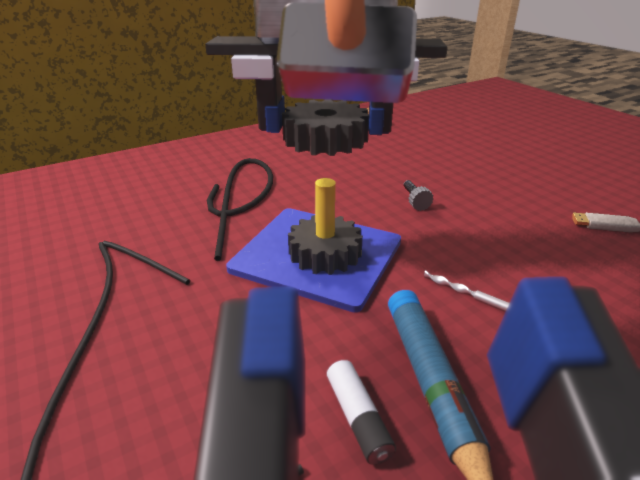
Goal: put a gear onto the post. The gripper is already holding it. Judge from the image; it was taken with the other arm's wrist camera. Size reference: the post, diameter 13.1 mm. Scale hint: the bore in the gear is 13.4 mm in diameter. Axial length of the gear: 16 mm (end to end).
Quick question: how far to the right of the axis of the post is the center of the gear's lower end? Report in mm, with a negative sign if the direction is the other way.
0.0
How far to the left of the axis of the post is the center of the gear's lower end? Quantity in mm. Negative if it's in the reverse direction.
0.0
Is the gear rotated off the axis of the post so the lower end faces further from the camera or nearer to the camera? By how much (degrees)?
0 degrees
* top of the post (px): (325, 182)
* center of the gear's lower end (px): (325, 138)
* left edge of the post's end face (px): (315, 182)
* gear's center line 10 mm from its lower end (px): (325, 123)
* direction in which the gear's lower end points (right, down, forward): [0.01, 0.83, 0.56]
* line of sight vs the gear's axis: 68 degrees
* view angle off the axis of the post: 63 degrees
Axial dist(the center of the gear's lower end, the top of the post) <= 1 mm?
no
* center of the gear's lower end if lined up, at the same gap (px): (325, 138)
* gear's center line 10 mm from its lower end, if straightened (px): (325, 123)
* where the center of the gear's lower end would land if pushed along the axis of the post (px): (325, 182)
